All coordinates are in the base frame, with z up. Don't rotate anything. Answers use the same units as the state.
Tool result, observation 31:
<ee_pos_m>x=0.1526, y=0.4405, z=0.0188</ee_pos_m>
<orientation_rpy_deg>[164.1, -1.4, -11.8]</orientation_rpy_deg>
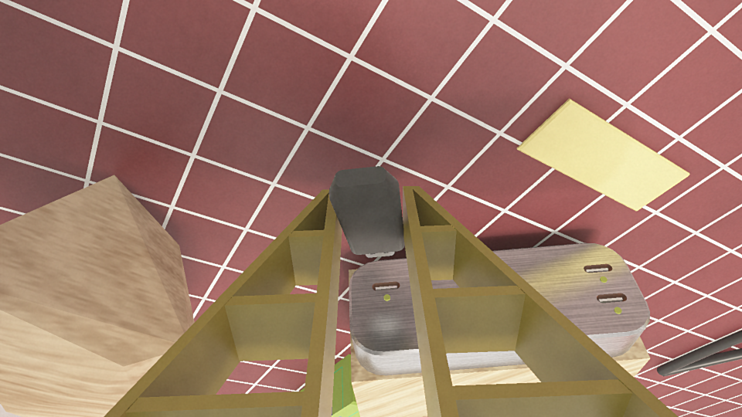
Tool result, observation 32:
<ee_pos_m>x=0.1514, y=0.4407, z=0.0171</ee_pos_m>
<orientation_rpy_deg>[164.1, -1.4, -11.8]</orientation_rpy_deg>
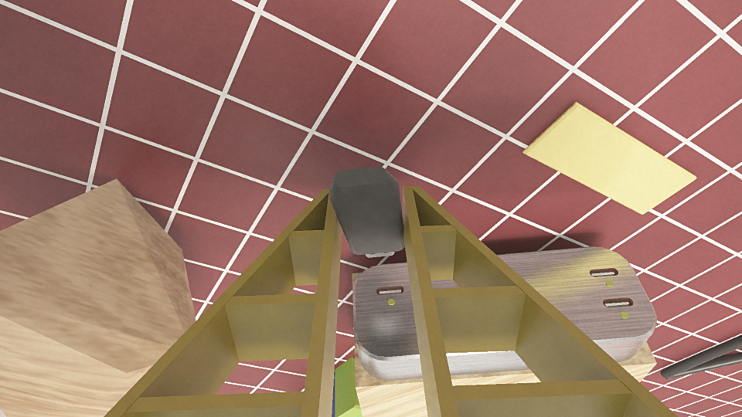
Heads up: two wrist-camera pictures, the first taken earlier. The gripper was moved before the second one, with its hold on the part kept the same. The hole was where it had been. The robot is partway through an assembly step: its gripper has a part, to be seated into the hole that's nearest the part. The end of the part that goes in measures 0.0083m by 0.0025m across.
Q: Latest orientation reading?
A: [164.1, -1.4, -11.8]

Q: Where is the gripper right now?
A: x=0.1514, y=0.4407, z=0.0171

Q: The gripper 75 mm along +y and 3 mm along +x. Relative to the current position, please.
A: x=0.0030, y=0.0750, z=0.0000

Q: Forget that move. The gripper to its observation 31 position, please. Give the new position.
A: x=0.1526, y=0.4405, z=0.0188
